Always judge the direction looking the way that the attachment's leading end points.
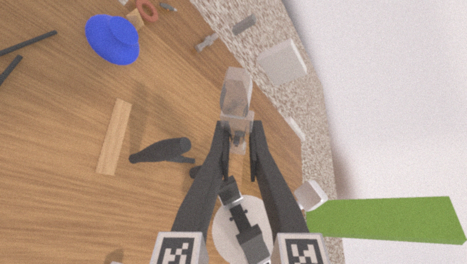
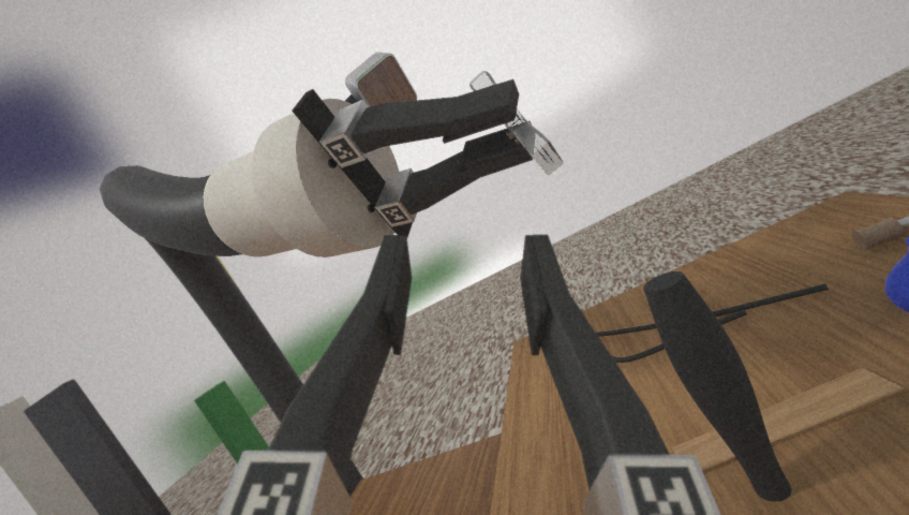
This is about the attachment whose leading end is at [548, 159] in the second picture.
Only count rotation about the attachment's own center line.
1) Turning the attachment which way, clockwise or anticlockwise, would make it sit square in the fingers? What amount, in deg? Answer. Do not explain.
10° anticlockwise

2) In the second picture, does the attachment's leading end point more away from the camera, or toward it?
Toward
